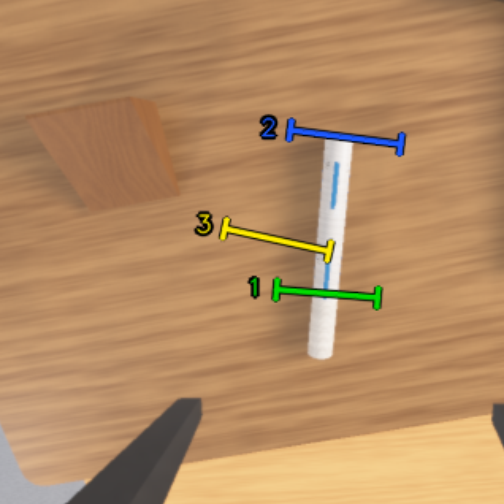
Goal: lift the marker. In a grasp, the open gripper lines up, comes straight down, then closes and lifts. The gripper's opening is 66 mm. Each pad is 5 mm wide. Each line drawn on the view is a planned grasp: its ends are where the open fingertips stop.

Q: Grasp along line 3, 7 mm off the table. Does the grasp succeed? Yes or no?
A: No
